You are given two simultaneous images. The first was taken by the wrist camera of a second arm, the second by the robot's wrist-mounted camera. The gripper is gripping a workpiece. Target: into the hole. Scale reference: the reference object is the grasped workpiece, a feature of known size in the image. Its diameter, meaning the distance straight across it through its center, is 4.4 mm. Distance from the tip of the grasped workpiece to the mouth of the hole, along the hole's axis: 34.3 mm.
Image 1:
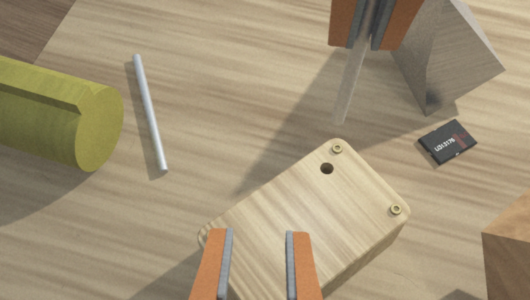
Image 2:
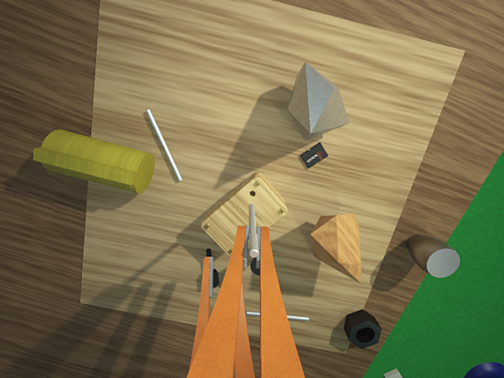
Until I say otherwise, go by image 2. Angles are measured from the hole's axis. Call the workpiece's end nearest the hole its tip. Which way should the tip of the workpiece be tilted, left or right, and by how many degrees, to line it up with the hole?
Right, 2 degrees
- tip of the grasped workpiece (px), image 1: (337, 120)
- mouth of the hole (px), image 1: (326, 168)
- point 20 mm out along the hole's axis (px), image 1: (332, 142)
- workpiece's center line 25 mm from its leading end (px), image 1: (350, 73)
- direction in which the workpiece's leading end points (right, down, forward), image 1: [-0.03, 0.50, 0.87]
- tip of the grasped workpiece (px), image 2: (251, 206)
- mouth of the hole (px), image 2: (252, 193)
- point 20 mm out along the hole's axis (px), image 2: (252, 200)
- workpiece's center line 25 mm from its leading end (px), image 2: (252, 218)
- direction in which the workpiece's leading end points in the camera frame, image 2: [-0.03, -0.24, 0.97]
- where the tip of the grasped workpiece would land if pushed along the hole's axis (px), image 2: (252, 193)
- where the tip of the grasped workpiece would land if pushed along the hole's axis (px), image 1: (326, 169)

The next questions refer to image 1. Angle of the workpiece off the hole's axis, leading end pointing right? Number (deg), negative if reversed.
-2
